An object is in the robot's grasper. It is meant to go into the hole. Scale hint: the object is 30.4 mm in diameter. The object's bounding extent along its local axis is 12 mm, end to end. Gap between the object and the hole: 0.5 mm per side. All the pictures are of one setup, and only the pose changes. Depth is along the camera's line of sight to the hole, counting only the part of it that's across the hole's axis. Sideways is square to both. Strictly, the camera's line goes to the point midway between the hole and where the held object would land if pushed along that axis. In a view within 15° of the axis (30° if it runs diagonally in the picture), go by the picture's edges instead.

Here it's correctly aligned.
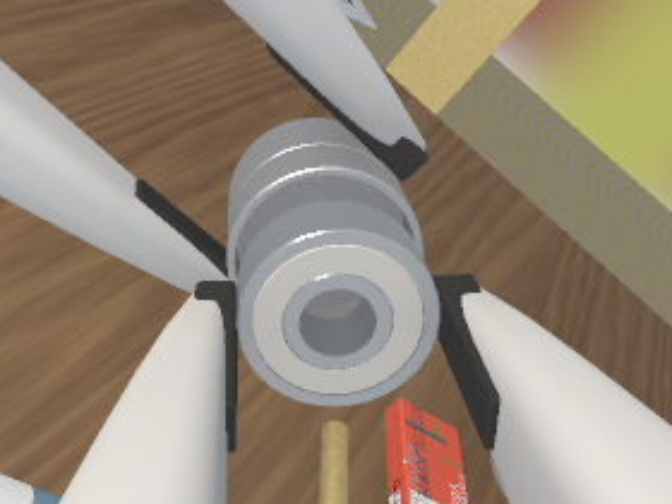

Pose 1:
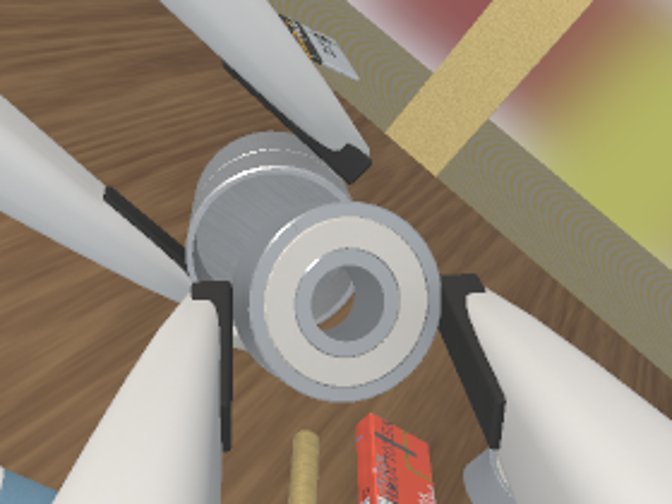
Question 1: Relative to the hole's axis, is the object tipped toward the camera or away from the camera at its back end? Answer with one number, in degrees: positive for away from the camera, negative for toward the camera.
-14
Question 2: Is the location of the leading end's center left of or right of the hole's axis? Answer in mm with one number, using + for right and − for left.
+7
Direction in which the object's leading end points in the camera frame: [-0.15, -0.11, 0.98]

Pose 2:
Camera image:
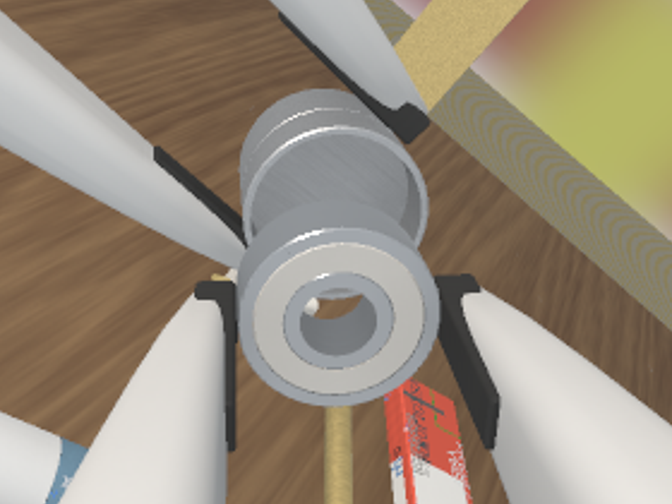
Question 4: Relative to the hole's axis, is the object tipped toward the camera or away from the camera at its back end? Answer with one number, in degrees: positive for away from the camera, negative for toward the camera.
0
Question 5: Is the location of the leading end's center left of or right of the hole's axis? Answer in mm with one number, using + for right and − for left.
-5
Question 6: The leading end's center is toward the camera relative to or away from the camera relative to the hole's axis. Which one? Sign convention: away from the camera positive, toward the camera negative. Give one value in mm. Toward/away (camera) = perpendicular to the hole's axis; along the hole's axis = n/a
+3
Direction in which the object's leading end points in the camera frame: [0.05, -0.44, 0.90]

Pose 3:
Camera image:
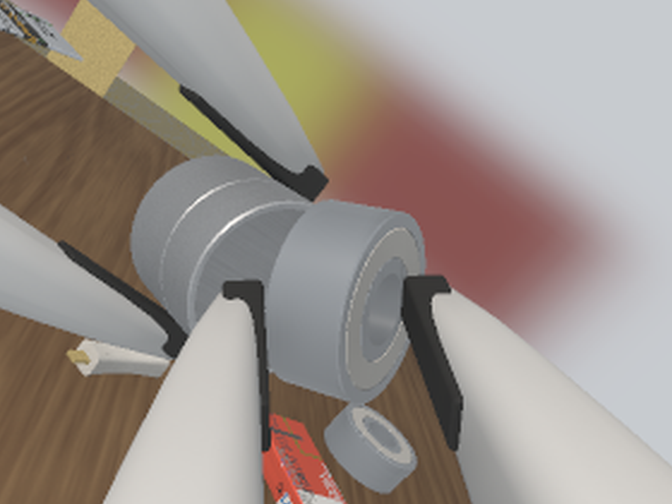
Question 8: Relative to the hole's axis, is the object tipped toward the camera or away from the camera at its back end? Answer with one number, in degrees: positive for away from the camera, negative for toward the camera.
+23
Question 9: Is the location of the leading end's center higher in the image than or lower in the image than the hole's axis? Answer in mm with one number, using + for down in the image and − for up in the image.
-4
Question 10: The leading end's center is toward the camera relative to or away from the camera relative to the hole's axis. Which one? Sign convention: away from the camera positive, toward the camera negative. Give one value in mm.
-5
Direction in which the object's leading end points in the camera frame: [-0.78, -0.23, 0.58]

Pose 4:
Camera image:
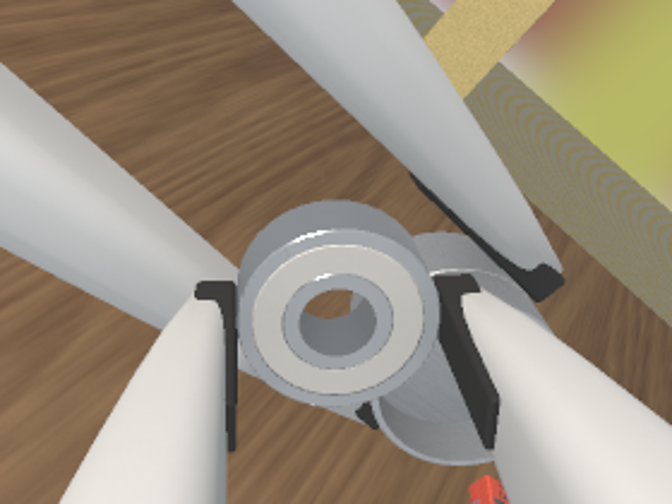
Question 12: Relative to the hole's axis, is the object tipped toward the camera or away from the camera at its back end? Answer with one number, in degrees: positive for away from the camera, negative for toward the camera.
0
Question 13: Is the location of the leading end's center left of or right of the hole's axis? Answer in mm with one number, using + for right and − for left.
-16
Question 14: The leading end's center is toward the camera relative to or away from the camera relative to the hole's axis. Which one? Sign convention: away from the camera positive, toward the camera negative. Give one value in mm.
-29
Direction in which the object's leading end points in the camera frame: [0.07, -0.45, 0.89]

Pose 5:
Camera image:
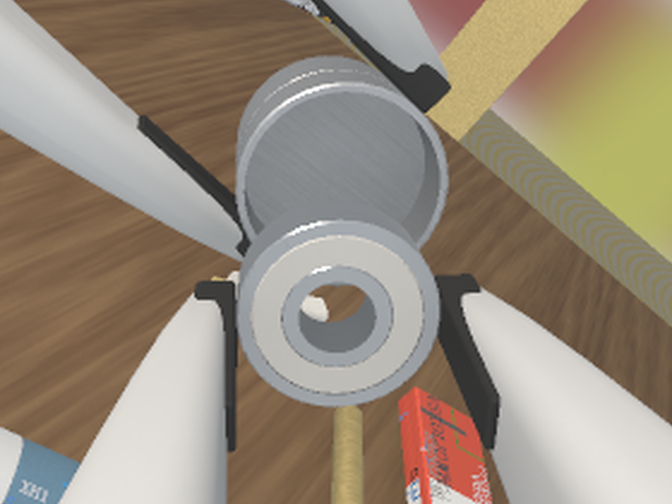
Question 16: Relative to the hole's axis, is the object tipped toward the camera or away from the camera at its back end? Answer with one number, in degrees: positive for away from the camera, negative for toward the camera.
-2
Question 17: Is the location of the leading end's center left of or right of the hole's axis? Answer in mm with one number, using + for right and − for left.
-6
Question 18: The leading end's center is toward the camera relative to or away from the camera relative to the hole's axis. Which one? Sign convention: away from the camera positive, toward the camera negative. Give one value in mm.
+14
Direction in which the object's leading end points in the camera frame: [0.09, -0.36, 0.93]

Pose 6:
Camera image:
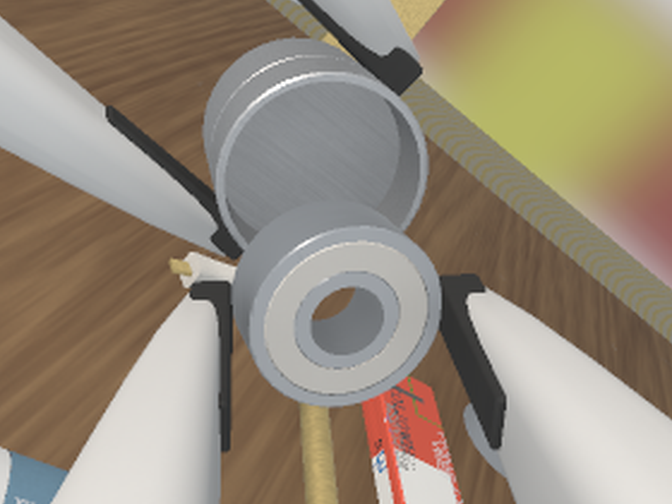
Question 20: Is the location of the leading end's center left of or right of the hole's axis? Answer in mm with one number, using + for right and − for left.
-8
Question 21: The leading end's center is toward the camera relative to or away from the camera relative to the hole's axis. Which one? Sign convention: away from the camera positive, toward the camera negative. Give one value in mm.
+15
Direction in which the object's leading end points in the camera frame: [-0.15, -0.42, 0.89]

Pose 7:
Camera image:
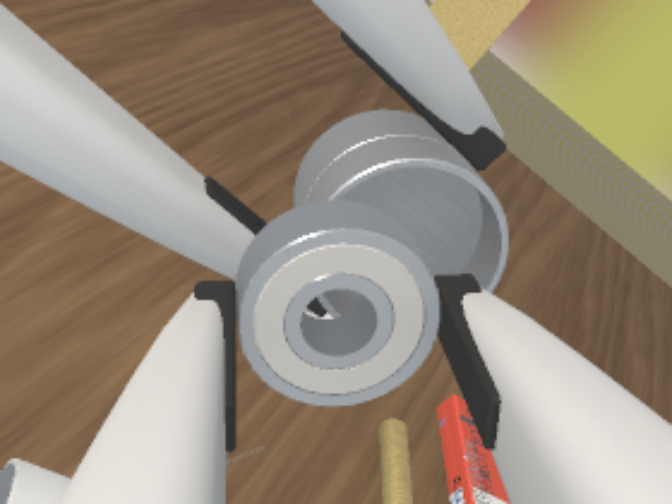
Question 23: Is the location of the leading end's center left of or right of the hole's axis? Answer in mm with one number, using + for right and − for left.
-14
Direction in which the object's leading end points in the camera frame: [0.03, -0.45, 0.89]
